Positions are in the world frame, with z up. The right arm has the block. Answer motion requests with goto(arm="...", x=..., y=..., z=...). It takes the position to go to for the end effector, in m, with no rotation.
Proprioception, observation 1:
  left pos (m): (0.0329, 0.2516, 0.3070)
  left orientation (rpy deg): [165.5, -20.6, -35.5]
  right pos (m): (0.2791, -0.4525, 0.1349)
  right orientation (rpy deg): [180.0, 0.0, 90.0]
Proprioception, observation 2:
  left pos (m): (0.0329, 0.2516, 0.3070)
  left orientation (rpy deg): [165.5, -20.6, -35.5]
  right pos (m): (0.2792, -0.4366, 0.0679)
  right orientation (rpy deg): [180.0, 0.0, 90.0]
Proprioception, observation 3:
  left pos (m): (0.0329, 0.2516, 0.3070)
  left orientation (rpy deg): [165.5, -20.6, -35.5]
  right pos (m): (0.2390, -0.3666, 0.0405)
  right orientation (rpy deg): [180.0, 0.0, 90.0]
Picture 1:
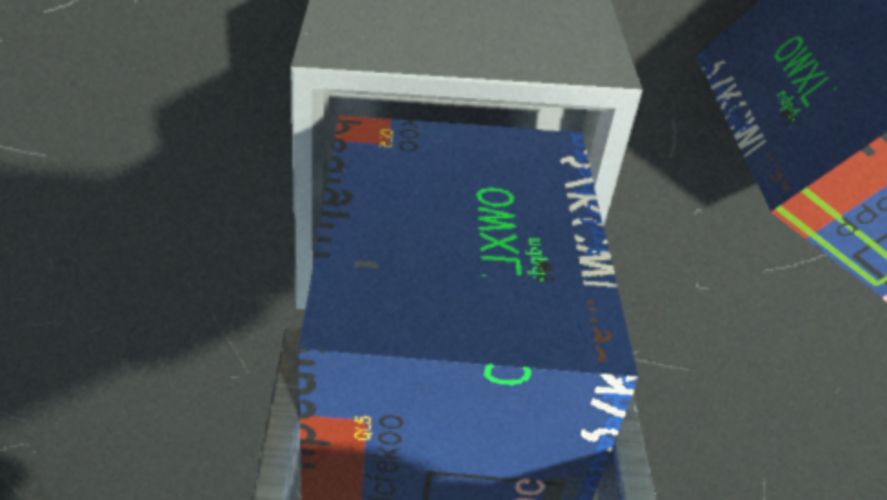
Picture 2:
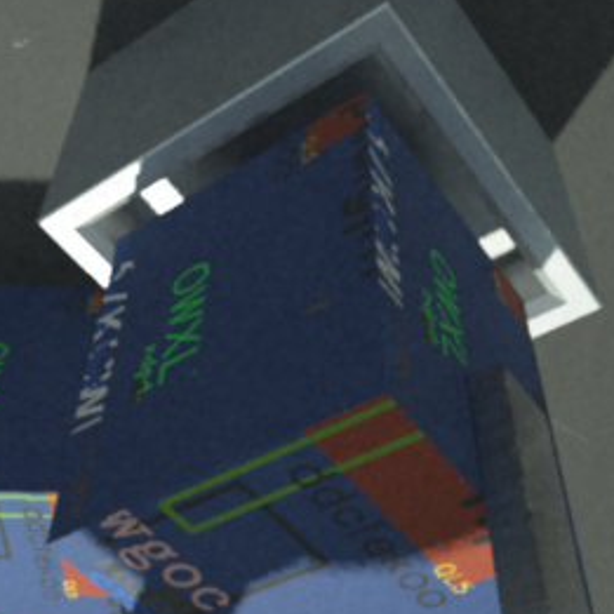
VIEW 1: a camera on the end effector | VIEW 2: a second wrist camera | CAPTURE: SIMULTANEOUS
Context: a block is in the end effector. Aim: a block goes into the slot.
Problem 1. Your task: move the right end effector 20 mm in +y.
goto(arm="right", x=0.2390, y=-0.3466, z=0.0405)
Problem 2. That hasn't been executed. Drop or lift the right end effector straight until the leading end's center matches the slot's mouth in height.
goto(arm="right", x=0.2390, y=-0.3666, z=0.0398)
